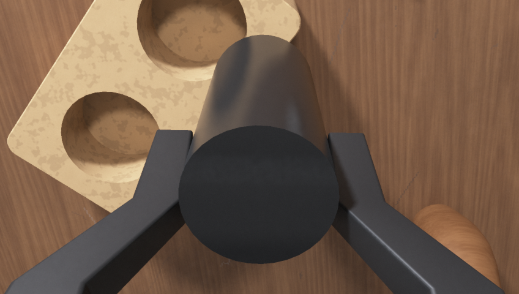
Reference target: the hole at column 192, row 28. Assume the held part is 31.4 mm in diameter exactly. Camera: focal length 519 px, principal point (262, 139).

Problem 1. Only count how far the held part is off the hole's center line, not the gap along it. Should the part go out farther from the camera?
No

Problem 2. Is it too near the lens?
No

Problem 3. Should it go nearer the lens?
Yes

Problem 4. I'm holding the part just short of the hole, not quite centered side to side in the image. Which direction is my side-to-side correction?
Leftward.

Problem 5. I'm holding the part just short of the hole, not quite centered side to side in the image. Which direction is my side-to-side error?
Rightward.

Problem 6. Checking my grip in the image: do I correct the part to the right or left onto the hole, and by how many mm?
Left, 25.6 mm
